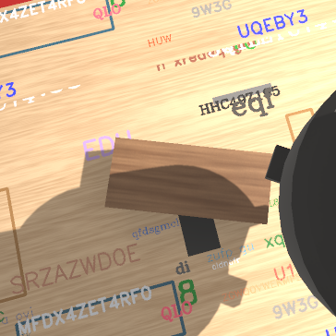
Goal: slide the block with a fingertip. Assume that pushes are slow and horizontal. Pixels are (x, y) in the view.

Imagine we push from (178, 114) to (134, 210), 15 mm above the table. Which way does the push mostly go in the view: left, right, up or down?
down

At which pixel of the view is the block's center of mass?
(192, 182)

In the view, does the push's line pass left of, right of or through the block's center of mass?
Left of it

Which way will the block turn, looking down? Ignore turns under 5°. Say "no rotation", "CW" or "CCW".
CCW
